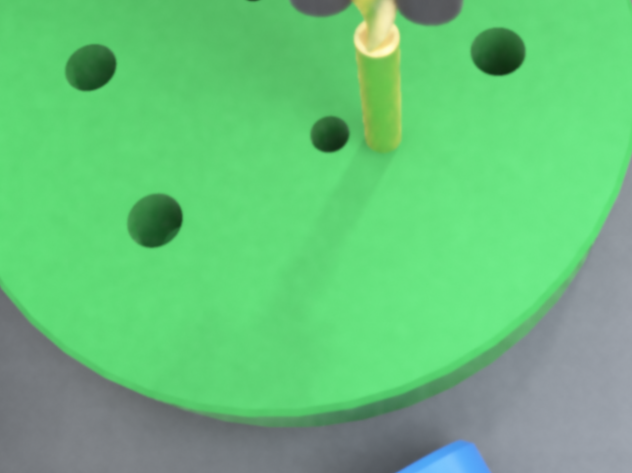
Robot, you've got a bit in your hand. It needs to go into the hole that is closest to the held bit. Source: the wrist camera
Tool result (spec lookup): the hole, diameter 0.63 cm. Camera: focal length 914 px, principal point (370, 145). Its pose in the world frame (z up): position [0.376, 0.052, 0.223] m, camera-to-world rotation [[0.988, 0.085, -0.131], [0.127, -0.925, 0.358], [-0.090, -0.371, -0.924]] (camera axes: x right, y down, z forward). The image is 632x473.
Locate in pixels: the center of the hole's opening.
(329, 134)

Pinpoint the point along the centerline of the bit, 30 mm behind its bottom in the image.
(376, 39)

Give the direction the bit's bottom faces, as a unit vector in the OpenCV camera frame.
[0.04, 0.40, 0.91]

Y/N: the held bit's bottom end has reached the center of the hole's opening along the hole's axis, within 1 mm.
yes

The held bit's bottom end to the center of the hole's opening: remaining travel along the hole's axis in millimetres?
0 mm

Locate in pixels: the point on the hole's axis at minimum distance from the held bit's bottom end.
(329, 133)

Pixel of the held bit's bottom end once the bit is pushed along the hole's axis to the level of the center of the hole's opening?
(383, 138)

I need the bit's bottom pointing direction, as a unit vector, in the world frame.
[-0.05, -0.04, -1.00]

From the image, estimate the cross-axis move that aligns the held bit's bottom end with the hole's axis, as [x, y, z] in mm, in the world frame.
[-8.5, 0.0, 0.0]

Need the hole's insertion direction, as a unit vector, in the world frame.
[0.00, 0.00, -1.00]

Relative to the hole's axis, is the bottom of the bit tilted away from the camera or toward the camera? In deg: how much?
toward, 1 deg

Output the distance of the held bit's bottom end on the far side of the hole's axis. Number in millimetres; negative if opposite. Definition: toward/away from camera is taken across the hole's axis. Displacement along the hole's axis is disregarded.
-3

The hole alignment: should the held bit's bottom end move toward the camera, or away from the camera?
away

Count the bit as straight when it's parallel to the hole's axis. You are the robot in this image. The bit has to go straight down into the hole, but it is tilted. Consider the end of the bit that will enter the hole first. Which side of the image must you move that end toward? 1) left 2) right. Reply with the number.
2

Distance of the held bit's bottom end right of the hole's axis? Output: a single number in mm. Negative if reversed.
8

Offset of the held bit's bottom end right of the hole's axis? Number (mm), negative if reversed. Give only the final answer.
8

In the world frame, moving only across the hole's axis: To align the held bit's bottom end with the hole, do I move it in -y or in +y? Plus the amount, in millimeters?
0 mm
